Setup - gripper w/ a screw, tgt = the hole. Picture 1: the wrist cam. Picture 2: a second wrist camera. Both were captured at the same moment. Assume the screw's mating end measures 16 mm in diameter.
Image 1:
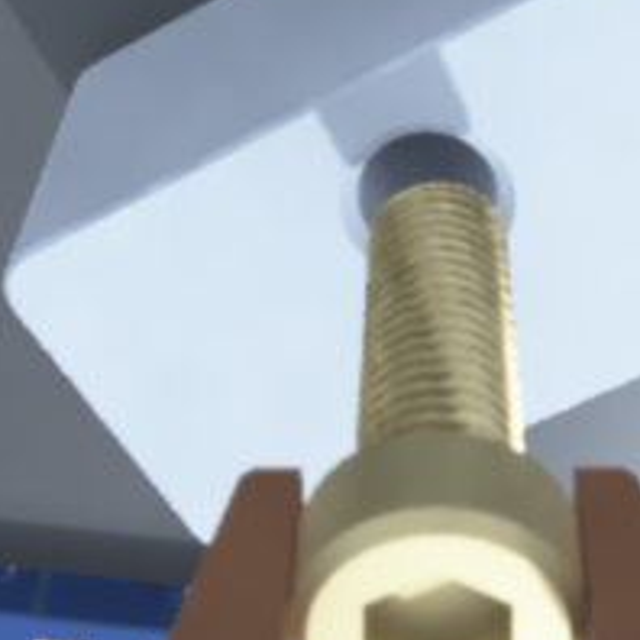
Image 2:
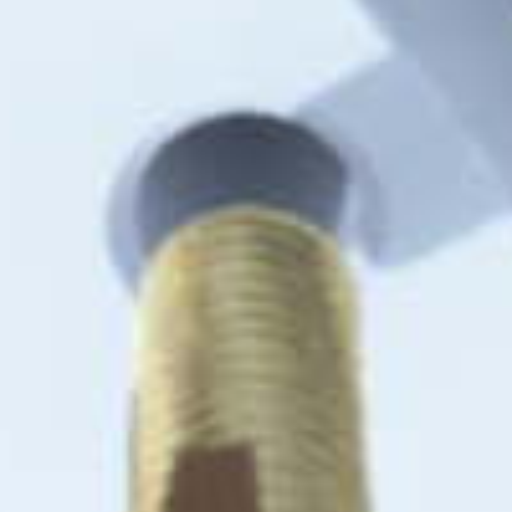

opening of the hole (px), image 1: (427, 203)
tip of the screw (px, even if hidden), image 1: (438, 241)
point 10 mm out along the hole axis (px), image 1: (427, 247)
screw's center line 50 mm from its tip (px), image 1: (438, 522)
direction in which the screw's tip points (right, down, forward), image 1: [0.00, -0.55, 0.83]
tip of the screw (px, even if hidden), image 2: (248, 301)
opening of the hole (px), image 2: (246, 226)
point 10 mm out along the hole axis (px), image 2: (246, 294)
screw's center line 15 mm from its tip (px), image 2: (248, 414)
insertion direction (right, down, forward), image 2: [0.00, -0.55, 0.83]
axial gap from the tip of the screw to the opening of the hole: 9 mm
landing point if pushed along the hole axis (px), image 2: (248, 241)
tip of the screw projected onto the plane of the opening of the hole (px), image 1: (438, 203)
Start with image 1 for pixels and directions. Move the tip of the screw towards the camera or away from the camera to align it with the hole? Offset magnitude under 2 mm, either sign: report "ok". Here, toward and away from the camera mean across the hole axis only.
ok
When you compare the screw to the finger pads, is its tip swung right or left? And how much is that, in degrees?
0°
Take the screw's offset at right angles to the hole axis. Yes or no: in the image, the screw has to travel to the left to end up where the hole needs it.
Yes
